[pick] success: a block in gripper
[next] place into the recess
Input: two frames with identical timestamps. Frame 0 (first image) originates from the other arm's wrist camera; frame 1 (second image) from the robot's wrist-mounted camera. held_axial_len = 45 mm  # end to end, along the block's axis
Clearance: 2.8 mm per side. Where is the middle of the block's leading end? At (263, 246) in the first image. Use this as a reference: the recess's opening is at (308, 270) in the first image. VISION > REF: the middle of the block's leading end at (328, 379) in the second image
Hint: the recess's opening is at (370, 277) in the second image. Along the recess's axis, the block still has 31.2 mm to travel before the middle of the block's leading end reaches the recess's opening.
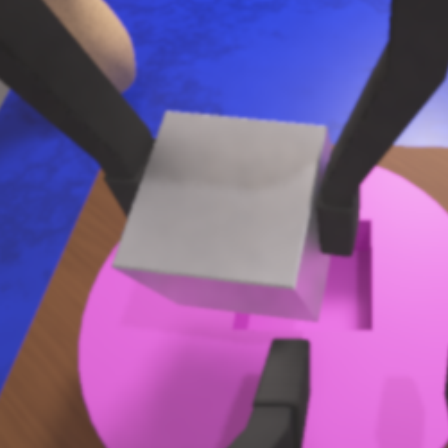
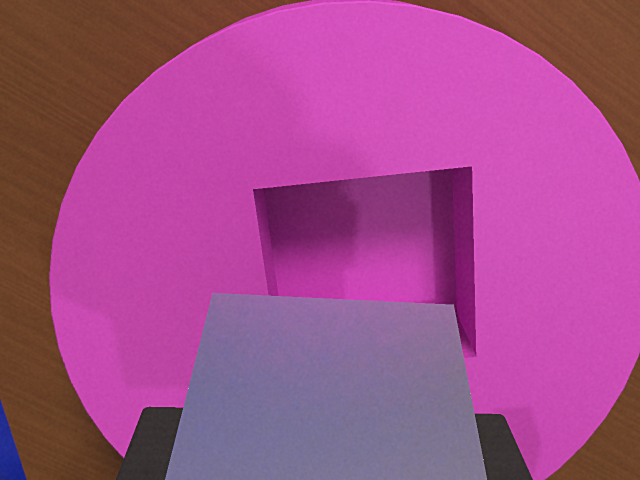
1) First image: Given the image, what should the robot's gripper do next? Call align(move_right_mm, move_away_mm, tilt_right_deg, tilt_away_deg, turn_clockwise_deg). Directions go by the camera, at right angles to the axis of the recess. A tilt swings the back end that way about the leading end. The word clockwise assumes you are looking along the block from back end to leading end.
align(14.8, 5.9, 8, 13, -8)
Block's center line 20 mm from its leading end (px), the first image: (248, 226)
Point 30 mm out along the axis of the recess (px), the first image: (302, 228)
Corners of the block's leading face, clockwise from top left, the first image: (216, 181), (339, 194), (317, 321), (181, 304)
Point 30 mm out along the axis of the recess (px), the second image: (382, 334)
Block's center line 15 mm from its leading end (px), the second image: (326, 434)
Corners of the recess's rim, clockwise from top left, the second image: (252, 189), (472, 166), (476, 356), (280, 376)
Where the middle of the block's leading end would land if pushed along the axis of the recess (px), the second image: (324, 314)
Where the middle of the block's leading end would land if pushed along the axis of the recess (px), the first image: (274, 289)
